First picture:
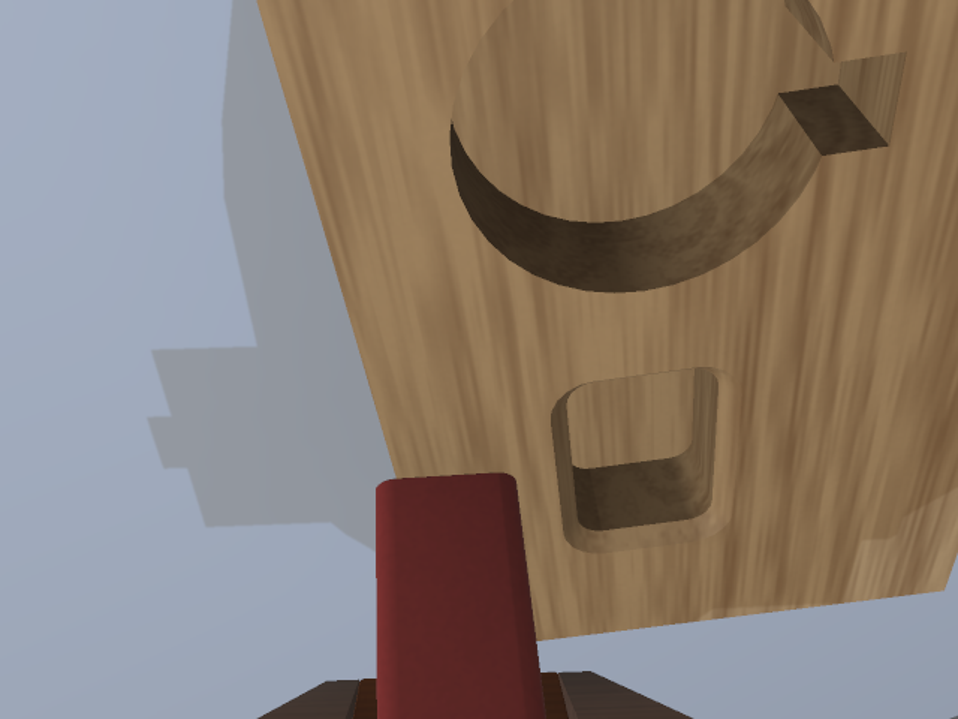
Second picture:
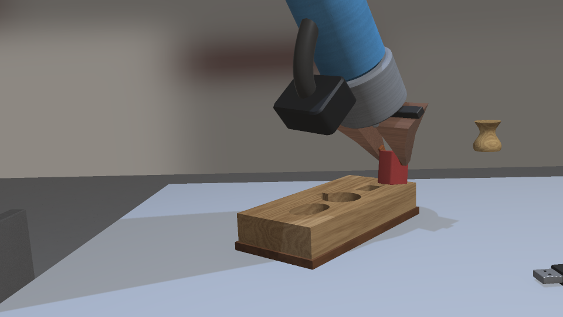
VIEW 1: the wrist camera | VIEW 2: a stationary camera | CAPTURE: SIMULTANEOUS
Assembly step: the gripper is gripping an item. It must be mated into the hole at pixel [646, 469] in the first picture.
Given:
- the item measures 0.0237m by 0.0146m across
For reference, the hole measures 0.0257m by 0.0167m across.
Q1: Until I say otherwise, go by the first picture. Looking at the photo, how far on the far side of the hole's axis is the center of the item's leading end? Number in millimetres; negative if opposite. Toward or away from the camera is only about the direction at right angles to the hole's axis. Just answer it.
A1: 0.1
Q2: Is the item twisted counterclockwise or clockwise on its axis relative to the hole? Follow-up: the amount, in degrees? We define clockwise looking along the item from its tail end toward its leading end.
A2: 8 degrees clockwise
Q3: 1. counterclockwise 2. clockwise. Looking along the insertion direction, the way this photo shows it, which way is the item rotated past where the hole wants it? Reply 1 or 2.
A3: 2
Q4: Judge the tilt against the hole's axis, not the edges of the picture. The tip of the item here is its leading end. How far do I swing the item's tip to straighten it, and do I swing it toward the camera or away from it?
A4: 8°, away from the camera
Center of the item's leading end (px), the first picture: (447, 533)
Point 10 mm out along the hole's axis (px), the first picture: (665, 539)
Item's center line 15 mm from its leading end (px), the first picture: (456, 664)
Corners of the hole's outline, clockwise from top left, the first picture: (567, 398), (724, 377), (715, 529), (581, 546)
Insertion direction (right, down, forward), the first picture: [-0.06, -0.65, 0.75]
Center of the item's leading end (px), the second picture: (392, 183)
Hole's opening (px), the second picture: (368, 186)
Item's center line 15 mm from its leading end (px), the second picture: (393, 165)
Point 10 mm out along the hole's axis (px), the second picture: (367, 175)
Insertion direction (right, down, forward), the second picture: [0.05, 0.98, 0.18]
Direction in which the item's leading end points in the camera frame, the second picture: [-0.04, 1.00, 0.06]
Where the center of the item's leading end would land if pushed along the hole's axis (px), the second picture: (392, 189)
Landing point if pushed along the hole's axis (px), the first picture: (446, 497)
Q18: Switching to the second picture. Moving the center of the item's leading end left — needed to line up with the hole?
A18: Yes
